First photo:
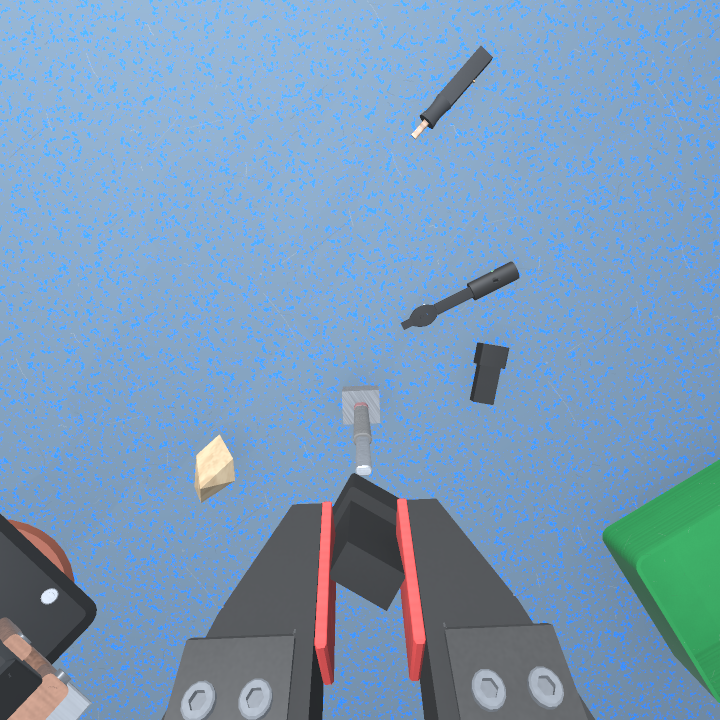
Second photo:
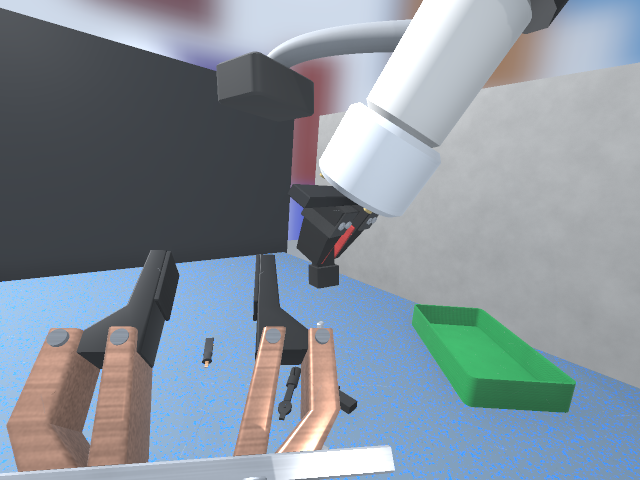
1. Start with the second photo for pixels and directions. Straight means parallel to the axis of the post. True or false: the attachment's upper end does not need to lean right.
false
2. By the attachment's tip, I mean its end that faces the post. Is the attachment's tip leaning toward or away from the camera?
It's leaning toward the camera.
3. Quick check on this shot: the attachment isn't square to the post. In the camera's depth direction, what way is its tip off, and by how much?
Toward the camera, 2°
